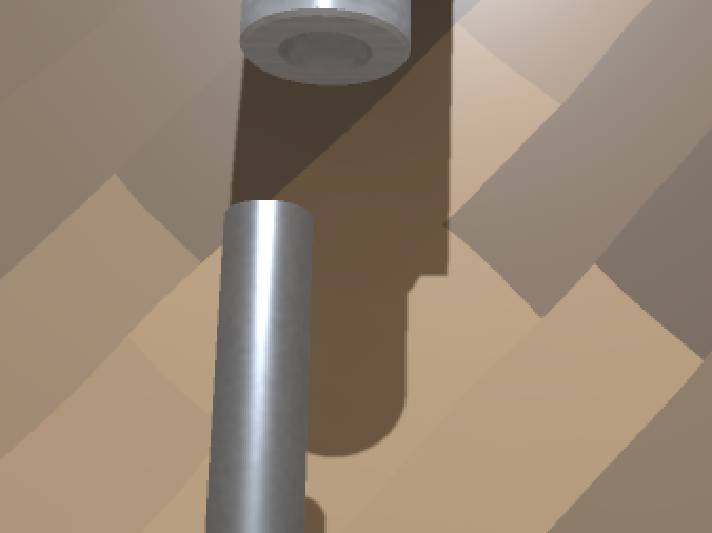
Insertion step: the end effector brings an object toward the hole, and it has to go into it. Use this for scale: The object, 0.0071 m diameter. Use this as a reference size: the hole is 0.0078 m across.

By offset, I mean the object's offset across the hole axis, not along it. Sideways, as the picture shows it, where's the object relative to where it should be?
Too far left
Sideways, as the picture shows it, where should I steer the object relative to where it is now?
Further right
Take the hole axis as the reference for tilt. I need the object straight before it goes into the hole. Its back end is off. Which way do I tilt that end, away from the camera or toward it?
Away from the camera.
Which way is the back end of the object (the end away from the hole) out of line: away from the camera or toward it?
Toward it
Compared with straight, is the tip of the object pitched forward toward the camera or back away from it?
The tip is pitched back away from the camera.
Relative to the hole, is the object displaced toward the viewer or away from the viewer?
Away from the viewer
